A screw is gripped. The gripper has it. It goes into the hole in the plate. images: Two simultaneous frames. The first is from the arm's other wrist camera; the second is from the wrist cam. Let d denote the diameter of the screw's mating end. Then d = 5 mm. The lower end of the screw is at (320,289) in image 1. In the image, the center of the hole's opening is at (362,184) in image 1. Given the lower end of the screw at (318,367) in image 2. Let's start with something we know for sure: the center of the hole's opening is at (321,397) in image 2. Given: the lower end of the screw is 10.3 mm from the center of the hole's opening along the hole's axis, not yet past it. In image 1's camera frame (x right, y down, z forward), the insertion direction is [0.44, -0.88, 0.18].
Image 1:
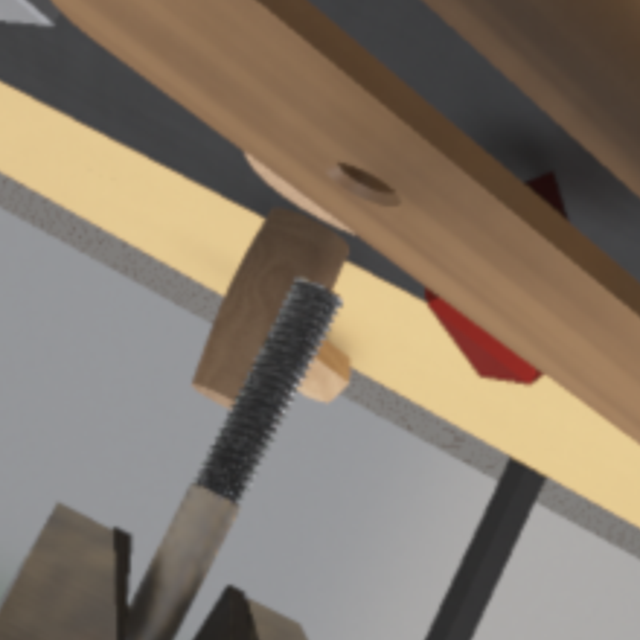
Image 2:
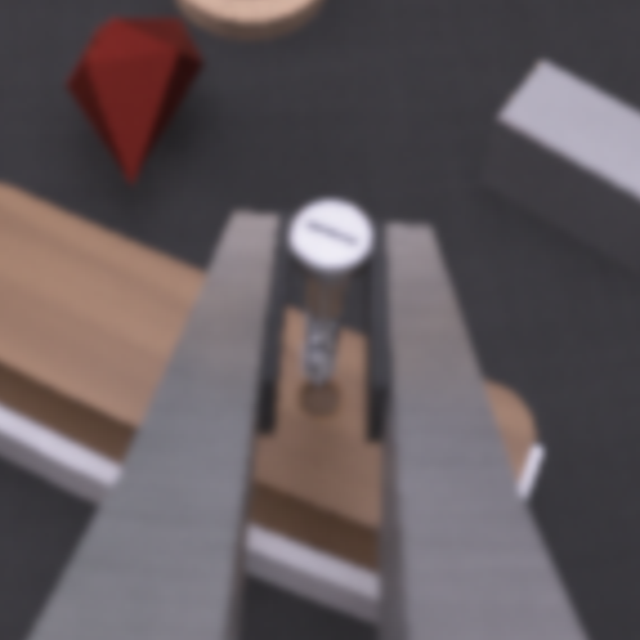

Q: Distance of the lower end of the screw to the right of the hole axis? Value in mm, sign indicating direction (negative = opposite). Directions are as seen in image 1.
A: 0.9
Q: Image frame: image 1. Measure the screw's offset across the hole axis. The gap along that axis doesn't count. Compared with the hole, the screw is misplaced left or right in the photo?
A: Right
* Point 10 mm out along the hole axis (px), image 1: (313,281)
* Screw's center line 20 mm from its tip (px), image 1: (218,490)
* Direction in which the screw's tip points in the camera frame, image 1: [0.44, -0.88, 0.18]
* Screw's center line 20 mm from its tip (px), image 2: (324,305)
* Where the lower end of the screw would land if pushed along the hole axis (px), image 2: (315,395)
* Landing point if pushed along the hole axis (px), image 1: (370,190)
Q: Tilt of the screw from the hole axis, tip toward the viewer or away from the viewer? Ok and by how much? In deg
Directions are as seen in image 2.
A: 0°
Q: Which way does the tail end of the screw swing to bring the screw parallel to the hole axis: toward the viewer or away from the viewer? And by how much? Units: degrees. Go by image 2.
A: 0°
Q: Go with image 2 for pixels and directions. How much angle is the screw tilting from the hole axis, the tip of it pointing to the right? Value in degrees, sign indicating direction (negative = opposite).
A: 0
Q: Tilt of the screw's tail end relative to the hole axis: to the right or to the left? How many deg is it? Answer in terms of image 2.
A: 0°
